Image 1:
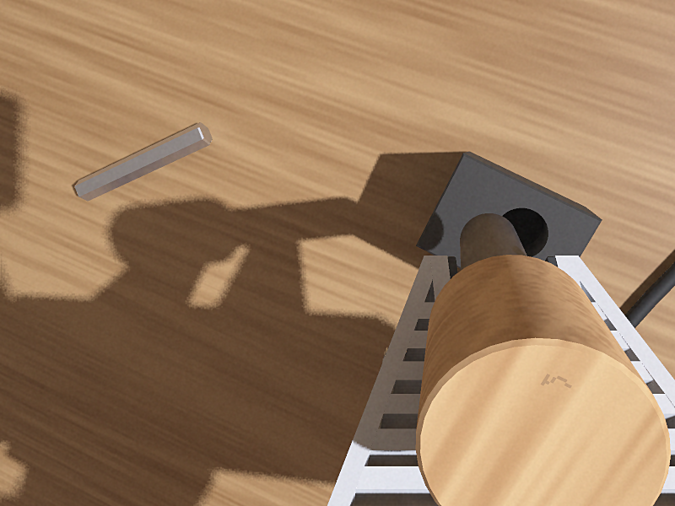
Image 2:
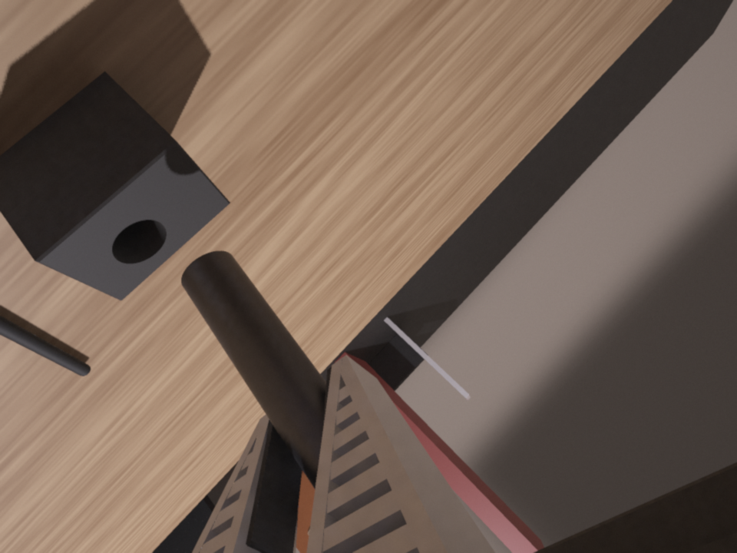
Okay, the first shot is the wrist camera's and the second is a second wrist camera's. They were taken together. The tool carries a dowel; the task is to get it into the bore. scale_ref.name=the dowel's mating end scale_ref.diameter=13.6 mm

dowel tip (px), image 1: x=488, y=240
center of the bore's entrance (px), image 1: x=521, y=233
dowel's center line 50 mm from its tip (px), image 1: x=504, y=309
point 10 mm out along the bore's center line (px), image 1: x=522, y=239
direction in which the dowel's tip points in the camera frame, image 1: [0.18, -0.25, 0.95]
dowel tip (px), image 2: x=208, y=271
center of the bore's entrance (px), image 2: x=140, y=242
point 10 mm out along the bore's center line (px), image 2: x=160, y=266
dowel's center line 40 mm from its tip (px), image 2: x=300, y=403
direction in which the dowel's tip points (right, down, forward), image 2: [-0.61, -0.69, 0.40]
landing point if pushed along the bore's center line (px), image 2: x=159, y=216
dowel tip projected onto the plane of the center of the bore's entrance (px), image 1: x=490, y=228

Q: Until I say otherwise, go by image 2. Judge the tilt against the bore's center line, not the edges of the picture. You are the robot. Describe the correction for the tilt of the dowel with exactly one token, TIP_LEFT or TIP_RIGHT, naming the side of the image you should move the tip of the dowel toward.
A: TIP_LEFT

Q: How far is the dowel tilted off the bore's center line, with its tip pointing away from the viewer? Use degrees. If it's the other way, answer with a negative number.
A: +1

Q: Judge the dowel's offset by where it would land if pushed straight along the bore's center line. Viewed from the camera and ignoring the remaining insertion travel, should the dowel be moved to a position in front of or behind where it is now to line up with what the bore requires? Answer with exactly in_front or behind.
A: behind

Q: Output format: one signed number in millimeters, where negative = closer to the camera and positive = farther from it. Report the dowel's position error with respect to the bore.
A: -3.6
